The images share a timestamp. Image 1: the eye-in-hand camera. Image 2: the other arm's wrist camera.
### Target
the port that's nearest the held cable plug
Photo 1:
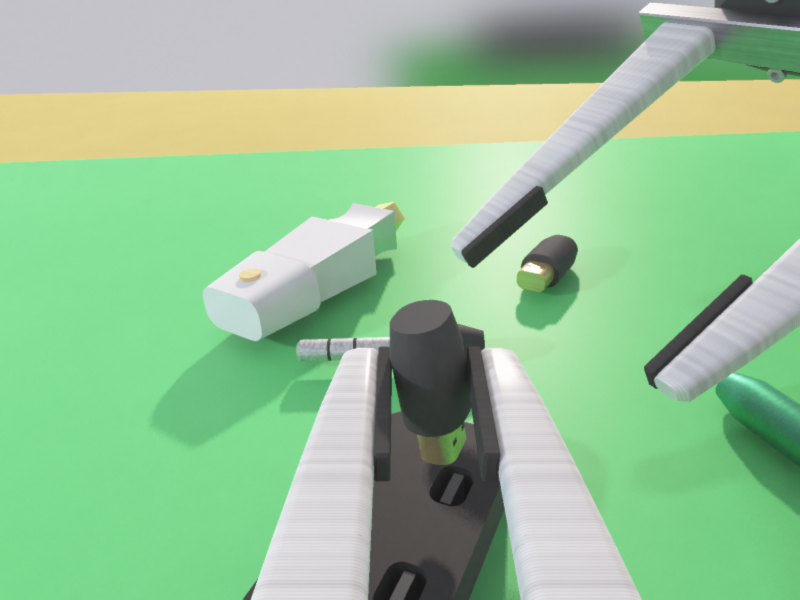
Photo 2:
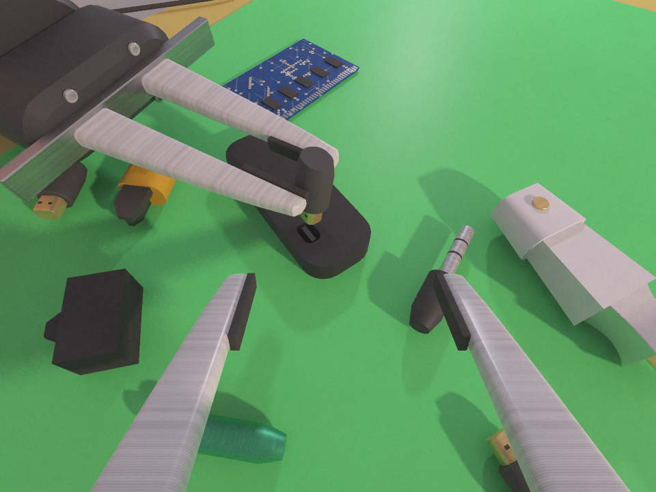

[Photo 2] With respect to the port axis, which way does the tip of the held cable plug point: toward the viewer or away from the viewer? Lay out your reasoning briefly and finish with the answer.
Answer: Tip at (309, 215)
20 mm back along its center line: (314, 178)
If it were straight, that would be at (308, 181)
The difference has a component of 2.7 px away from the viewer
At about 2.11 px/mm, that's 2.7 / 2.11 = 1.3 mm
Its top leans asin(1.3 / 20) = 4° that way, so its tip points toward the viewer
Answer: toward

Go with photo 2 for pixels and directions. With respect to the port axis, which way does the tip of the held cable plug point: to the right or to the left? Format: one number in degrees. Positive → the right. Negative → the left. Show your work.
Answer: Tip at (309, 215)
20 mm back along its center line: (314, 178)
If it were straight, that would be at (308, 181)
The difference has a component of 6.0 px to the right
At about 2.79 px/mm, that's 6.0 / 2.79 = 2.2 mm
Its top leans asin(2.2 / 20) = 6° that way, so its tip points to the left
Answer: -6

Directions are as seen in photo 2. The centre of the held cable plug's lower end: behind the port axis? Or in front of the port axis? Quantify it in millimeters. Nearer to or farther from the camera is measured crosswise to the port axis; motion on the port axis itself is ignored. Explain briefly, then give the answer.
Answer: Photo 2: tip at (309, 215), port at (308, 232)
Photo 1: tip at (444, 447), port at (452, 485)
Let g be the gap along the axis, d the offset away from photo 2's camera, and s the offset to the right in photo 2
s ≈ 0.6 mm
In photo 2 it looks 7.0 mm out along the axis: 0.56 g + 0.83 d = 7.0
In photo 1 it looks 7.1 mm out along the axis: 0.69 g - 0.43 d + 0.58 s = 7.1
Solving: g = 10.6 mm, d = 1.3 mm
Answer: 1.3 mm behind

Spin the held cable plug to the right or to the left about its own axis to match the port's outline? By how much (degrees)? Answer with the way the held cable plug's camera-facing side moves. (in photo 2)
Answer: 1 degree left

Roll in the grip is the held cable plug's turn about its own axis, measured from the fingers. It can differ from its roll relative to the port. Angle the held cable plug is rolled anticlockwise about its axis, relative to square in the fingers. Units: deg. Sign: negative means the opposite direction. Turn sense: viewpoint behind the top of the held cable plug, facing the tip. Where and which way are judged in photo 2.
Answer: -24
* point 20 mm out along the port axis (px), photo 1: (450, 408)
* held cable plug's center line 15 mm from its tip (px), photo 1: (432, 384)
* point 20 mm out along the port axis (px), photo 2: (307, 202)
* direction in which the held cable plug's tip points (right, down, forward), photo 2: [-0.13, 0.58, 0.80]
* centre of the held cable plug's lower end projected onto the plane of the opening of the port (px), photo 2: (309, 229)
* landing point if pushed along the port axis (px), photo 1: (445, 486)

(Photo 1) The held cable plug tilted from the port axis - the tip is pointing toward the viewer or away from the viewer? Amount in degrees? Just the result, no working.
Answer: 3 degrees toward
